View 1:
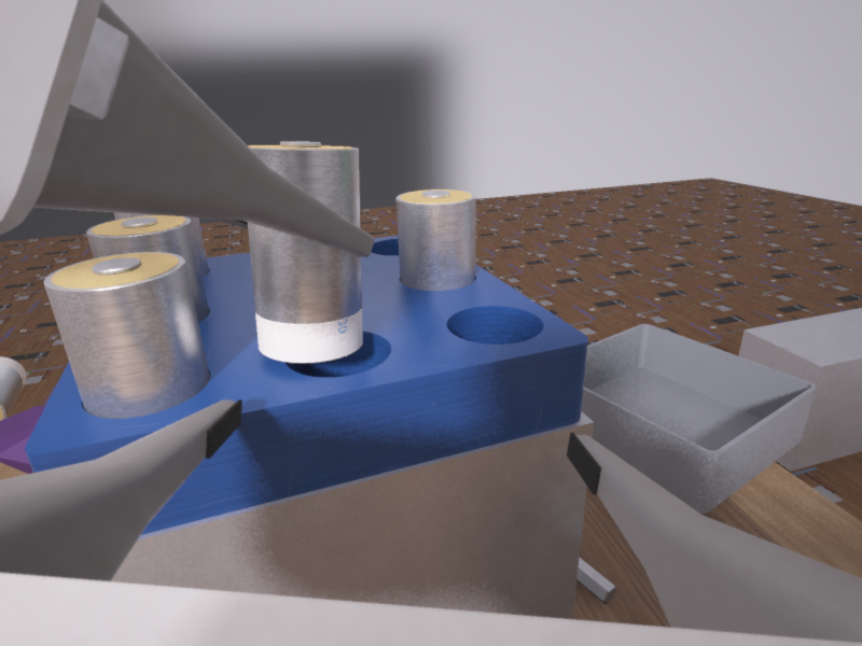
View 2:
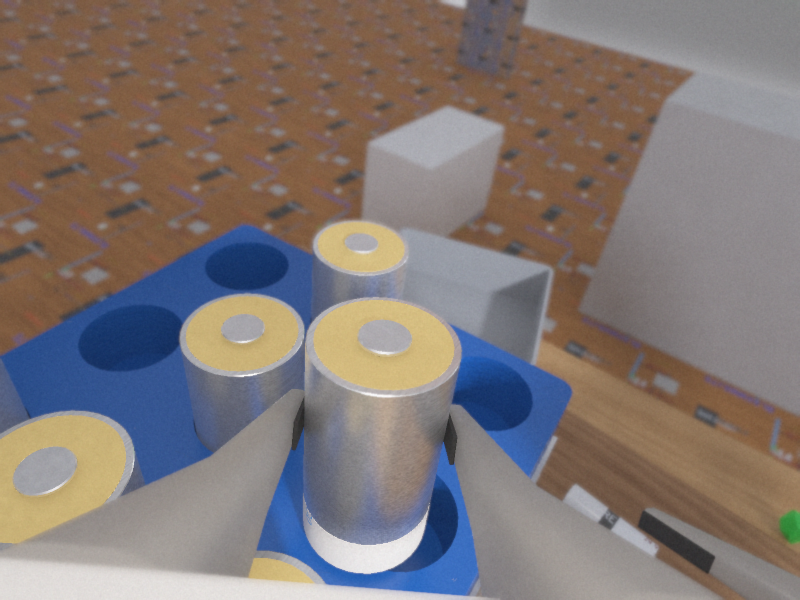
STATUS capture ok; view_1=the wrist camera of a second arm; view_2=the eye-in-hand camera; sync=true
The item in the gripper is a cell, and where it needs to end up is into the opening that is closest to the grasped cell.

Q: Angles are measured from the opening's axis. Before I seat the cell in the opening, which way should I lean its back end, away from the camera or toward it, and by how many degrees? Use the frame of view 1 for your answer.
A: Toward the camera, by 3.7 degrees.
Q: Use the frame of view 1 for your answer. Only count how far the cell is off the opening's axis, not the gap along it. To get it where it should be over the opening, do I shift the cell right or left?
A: right
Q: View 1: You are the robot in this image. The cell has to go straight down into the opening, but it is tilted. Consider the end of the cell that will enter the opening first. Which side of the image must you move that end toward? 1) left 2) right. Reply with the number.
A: 2
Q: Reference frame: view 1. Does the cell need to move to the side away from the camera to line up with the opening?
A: No
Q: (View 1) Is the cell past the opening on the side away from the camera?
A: Yes
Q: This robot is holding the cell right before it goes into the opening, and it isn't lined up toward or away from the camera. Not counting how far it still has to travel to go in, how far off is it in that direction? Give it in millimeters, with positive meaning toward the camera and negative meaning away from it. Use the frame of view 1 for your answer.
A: -5 mm
